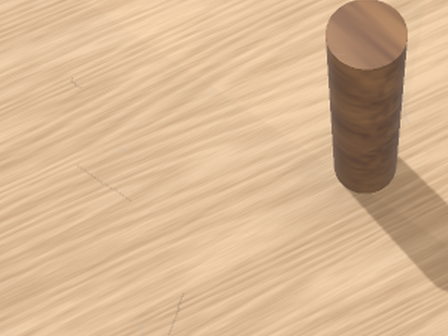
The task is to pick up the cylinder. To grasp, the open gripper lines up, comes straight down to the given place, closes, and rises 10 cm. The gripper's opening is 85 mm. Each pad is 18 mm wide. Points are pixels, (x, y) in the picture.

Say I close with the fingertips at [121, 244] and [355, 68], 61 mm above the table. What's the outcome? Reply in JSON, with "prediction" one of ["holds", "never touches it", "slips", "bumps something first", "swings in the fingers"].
{"prediction": "bumps something first"}
